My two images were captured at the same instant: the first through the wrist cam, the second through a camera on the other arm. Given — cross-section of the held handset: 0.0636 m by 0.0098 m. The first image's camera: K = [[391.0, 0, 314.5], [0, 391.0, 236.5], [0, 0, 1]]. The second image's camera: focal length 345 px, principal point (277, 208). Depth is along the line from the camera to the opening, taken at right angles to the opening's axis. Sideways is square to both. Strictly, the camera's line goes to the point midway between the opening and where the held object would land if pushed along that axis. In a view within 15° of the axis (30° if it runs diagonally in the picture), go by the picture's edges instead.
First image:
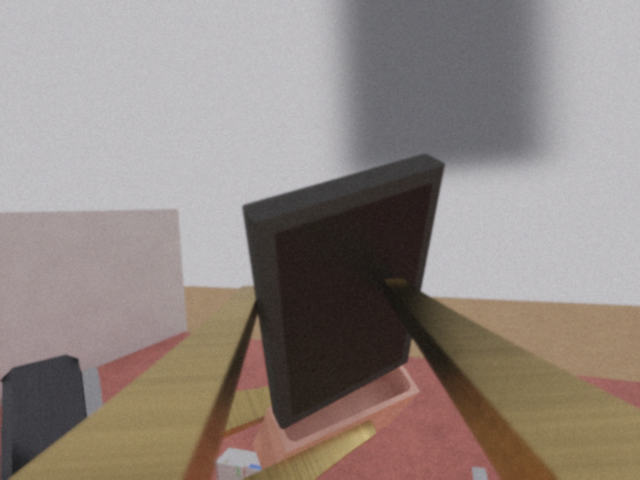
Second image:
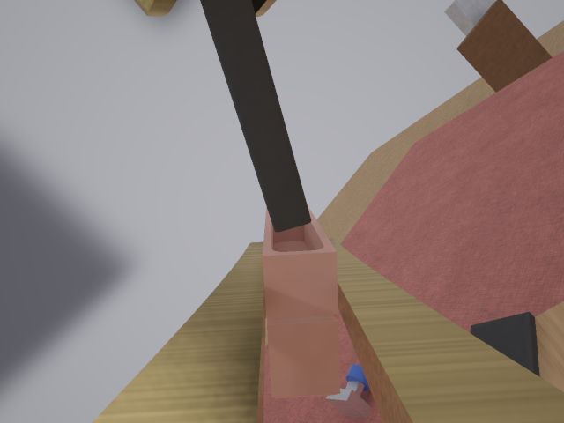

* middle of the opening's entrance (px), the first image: (349, 398)
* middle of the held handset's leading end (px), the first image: (343, 384)
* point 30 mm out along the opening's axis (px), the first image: (373, 365)
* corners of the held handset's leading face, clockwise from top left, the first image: (271, 410), (395, 346), (409, 361), (281, 430)
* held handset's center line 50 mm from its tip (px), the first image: (347, 301)
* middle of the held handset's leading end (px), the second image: (283, 189)
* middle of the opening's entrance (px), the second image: (291, 223)
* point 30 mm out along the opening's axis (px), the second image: (287, 139)
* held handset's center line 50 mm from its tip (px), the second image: (235, 28)
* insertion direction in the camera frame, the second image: [0.05, 0.98, 0.18]
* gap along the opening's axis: 13.5 mm
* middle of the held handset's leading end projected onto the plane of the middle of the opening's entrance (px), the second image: (285, 228)
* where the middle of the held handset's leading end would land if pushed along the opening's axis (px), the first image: (334, 398)
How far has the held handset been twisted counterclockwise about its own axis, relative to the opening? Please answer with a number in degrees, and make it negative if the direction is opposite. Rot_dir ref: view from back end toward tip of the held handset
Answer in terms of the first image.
+1
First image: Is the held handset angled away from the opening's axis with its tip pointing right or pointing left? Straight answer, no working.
right
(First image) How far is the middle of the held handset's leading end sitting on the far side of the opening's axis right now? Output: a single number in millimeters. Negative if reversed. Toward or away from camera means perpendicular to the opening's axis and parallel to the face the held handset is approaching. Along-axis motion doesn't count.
-4.9
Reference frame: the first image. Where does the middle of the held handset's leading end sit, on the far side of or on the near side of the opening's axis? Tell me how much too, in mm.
near side, 4.9 mm
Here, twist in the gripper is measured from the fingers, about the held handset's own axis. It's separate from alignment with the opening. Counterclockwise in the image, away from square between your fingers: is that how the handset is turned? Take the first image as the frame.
Yes
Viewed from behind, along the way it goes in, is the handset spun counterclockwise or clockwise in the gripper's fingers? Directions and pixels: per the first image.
counterclockwise
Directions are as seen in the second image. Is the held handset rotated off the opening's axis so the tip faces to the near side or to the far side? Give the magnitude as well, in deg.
far side, 12°
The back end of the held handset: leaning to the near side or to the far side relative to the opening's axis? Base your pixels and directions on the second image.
near side
